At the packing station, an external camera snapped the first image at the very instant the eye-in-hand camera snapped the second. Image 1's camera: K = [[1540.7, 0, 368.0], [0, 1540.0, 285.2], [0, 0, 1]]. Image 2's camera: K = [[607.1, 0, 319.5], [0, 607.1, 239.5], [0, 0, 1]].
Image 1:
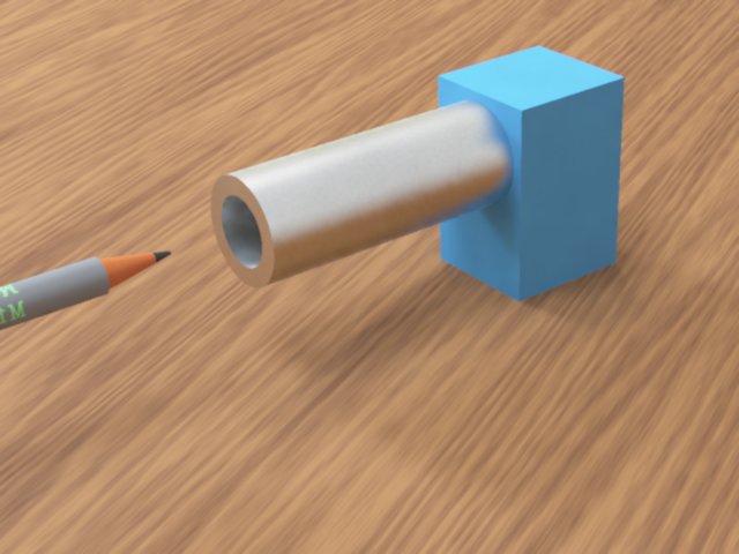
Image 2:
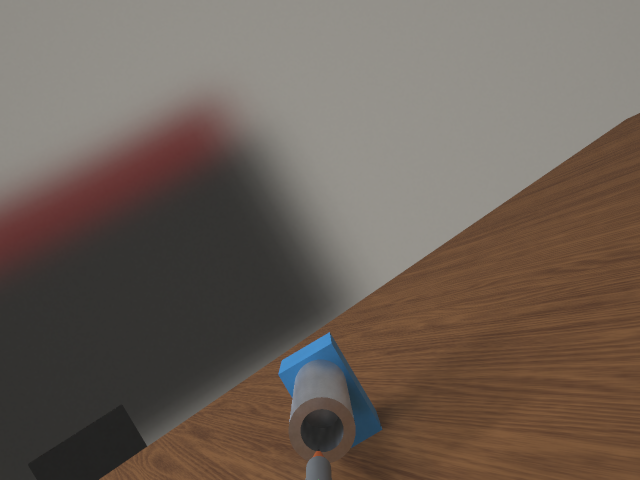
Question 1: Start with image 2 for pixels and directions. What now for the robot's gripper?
It's lined up and straight, so slide it straight in.
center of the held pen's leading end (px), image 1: (170, 252)
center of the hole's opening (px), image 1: (241, 231)
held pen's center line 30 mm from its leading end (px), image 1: (33, 297)
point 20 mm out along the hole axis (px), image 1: (156, 260)
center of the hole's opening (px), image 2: (322, 430)
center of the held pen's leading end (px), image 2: (318, 449)
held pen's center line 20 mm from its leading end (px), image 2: (318, 473)
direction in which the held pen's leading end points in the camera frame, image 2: [-0.01, -0.02, 1.00]
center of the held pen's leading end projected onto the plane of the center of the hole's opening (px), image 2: (318, 433)
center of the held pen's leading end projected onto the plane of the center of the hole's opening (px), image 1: (236, 230)
